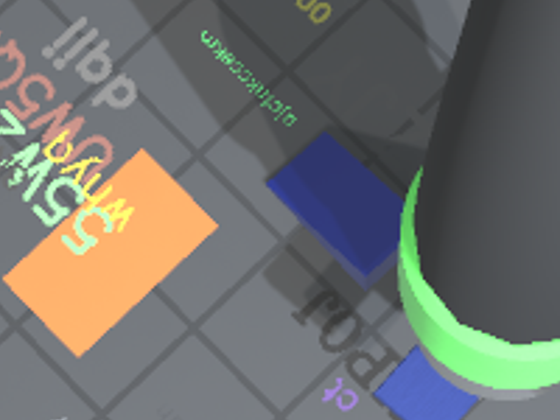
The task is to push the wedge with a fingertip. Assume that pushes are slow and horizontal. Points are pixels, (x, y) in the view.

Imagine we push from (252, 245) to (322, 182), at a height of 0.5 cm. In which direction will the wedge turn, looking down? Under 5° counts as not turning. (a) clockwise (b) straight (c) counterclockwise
a
